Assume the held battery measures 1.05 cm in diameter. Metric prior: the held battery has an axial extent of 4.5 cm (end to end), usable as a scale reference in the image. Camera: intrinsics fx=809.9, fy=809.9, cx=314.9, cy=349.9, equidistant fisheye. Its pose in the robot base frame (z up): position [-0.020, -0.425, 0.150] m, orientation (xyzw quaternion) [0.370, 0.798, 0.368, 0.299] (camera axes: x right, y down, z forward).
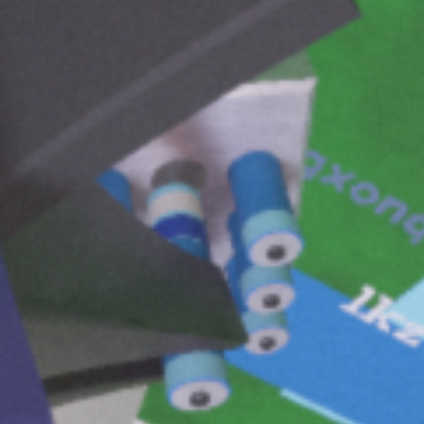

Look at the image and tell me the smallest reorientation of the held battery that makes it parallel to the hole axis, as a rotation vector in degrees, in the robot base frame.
[-2, -1, 0]

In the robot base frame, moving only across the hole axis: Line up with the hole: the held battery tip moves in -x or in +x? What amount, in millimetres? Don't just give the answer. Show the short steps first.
Move right ≈ 1.7 mm, along [-0.50, 0.75, -0.43]
Move away from the camera ≈ -3.3 mm, along [0.84, 0.54, -0.04]
x: 1.7 × -0.5 + -3.3 × 0.84 = -3.6 mm
=> 3.6 mm -x

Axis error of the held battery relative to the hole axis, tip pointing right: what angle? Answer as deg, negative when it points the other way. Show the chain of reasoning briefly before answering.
Tip at [173, 201]
30 mm back along its center line: [189, 326]
If it were straight, that would be at [196, 326]
The difference has a component of 6.4 px left
At about 5.73 px/mm, that's 6.4 / 5.73 = 1.1 mm
Its tail end leans asin(1.1 / 30) = 2° that way, so its tip points right
=> +2

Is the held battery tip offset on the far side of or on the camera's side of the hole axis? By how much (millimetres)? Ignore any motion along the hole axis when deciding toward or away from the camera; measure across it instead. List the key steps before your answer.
Tip at [173, 201], hole at [179, 179]
Gap along the axis ≈ 2.6 mm
Pushed straight in, it lands at [172, 192]
Its miss has a component of 11.7 px away from the camera
Scale that way ≈ 3.52 px/mm
Offset = 11.7 / 3.52 = 3.3 mm
=> 3.3 mm to the far side

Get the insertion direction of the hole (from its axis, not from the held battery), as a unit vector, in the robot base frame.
[0.20, -0.38, -0.90]

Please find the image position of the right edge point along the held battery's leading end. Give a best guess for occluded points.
[199, 197]

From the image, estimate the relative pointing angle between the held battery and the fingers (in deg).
65

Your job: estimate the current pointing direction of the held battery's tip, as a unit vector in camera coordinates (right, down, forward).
[-0.19, -0.83, 0.52]

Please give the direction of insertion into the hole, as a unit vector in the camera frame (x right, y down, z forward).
[-0.23, -0.83, 0.51]

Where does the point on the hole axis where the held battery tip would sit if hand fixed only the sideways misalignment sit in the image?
[180, 188]
